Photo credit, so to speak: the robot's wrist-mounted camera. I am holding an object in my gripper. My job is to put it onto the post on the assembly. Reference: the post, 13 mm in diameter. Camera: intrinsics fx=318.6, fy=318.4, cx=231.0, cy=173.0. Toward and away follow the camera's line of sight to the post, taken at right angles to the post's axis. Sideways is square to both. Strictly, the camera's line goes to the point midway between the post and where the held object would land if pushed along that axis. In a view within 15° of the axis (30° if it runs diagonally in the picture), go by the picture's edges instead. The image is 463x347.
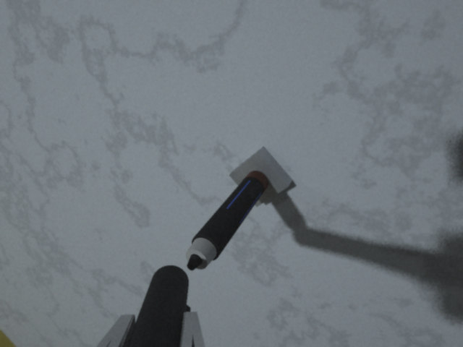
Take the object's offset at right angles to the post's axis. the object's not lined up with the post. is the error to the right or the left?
to the left
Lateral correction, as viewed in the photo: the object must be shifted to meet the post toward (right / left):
Right
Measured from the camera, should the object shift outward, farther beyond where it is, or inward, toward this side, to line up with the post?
Inward
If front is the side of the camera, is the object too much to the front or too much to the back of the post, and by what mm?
Too much to the back, 1.8 mm.
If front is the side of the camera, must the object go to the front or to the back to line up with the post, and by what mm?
To the front, 1.8 mm.
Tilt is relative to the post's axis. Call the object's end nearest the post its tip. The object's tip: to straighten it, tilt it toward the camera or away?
Toward, by 34°.
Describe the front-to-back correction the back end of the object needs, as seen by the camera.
Leaning away from the camera
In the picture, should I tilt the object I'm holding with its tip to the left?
No
